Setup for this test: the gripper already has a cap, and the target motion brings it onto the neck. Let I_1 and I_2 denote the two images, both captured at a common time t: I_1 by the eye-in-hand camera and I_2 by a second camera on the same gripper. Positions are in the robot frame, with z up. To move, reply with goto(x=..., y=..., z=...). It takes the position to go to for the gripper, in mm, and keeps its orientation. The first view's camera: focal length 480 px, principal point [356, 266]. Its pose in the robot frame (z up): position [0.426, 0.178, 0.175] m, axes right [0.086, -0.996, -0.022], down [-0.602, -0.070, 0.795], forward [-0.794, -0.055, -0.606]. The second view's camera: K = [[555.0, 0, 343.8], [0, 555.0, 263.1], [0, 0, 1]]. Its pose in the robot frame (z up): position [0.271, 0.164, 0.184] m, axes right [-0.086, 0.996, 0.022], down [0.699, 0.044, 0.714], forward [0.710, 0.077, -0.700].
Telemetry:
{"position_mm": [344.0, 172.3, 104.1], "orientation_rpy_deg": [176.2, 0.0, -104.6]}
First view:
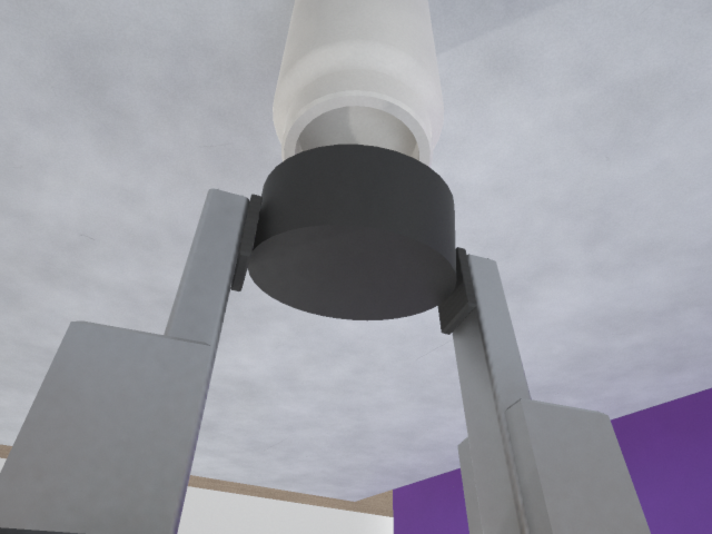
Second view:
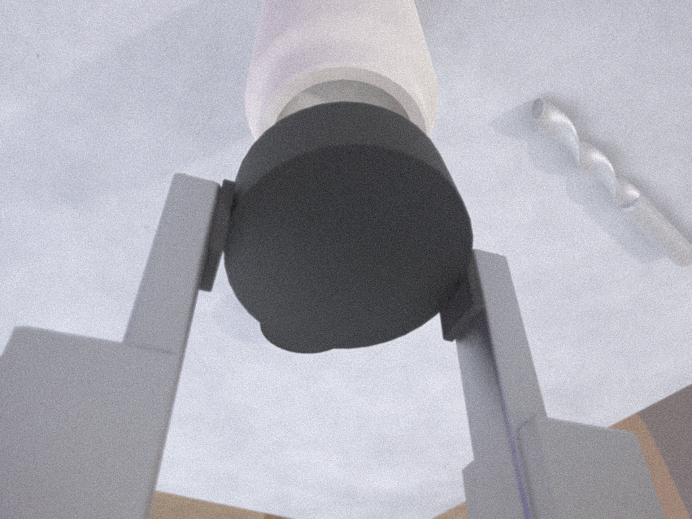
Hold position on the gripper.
goto(x=344.0, y=172.3, z=104.1)
